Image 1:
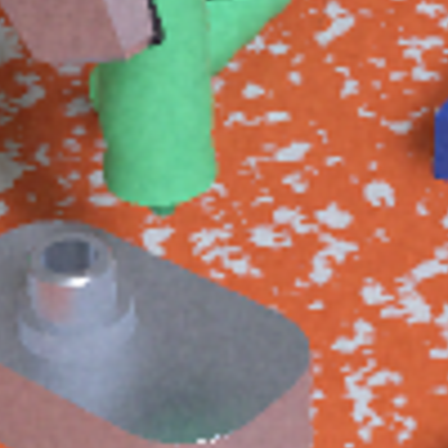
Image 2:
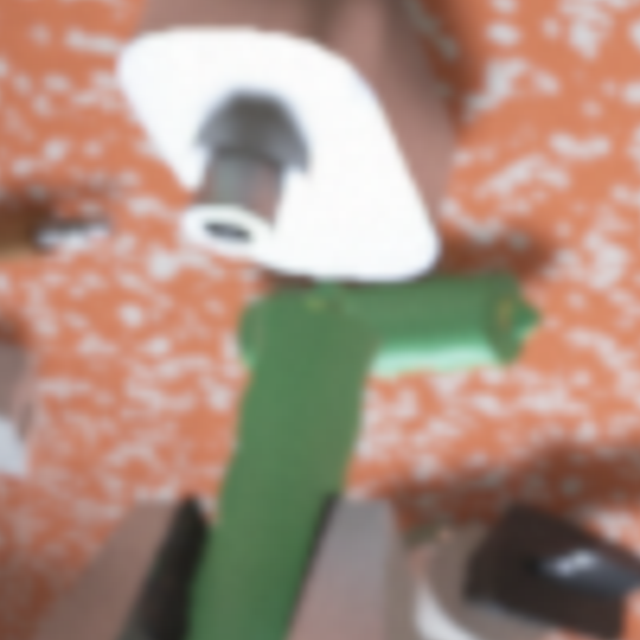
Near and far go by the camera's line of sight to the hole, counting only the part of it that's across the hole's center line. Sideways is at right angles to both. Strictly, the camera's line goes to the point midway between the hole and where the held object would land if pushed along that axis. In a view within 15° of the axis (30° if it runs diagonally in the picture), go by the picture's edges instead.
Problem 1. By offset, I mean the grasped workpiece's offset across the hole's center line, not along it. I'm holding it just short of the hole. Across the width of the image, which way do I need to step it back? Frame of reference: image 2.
To the left.
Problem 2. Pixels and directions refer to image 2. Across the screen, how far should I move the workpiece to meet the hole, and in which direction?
12.1 mm to the left
